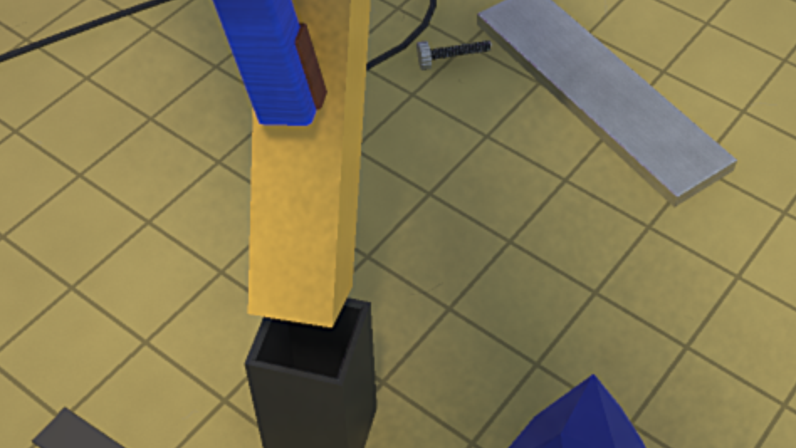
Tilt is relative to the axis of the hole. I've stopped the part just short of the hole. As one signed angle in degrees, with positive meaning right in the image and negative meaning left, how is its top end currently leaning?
9°

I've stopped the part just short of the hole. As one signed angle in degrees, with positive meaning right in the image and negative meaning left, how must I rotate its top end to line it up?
-9°

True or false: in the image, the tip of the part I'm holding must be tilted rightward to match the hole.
True

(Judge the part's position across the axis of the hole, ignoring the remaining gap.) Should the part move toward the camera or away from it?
toward

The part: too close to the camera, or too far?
Too far

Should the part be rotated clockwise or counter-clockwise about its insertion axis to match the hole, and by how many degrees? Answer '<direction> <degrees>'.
clockwise 3

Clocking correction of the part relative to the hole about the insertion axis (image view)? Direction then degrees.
CW 3 deg

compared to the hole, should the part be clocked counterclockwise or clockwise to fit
clockwise

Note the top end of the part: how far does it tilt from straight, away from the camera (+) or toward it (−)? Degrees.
25°

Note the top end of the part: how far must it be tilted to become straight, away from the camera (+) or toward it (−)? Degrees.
-25°

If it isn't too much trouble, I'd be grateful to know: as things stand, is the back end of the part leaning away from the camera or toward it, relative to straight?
Away

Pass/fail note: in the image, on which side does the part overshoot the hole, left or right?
Left

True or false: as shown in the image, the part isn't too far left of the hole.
False

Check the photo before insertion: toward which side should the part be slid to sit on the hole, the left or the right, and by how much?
The right, 0.9 mm
